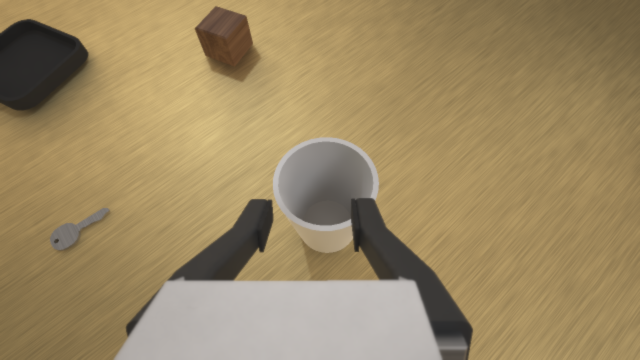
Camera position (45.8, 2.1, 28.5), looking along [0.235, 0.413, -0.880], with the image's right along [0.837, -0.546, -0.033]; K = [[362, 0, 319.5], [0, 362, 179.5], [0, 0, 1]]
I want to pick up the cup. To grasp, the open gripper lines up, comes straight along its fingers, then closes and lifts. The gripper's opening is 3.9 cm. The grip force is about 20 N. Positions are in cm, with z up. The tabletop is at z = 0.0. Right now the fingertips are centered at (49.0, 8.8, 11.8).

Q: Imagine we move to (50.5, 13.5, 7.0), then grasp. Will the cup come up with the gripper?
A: Yes.
